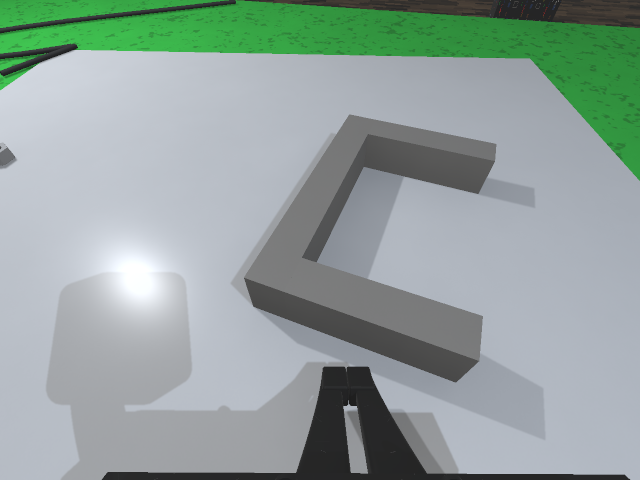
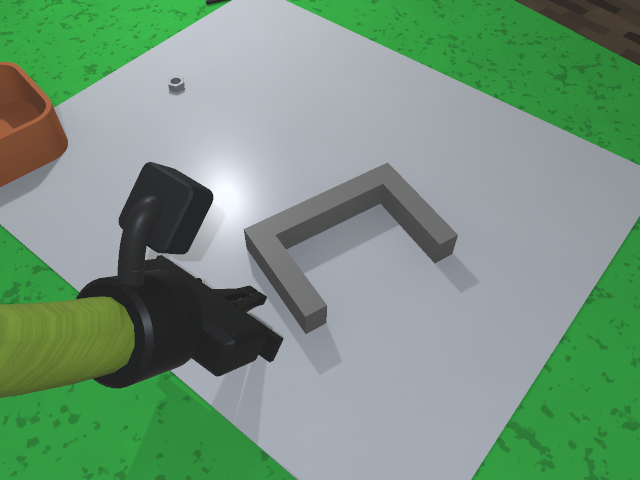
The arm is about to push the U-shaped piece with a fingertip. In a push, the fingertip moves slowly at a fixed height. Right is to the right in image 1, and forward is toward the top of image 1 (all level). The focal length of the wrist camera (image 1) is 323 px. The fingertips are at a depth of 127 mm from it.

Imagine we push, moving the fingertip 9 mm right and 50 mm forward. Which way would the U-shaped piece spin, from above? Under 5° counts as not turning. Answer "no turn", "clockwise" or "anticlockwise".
no turn
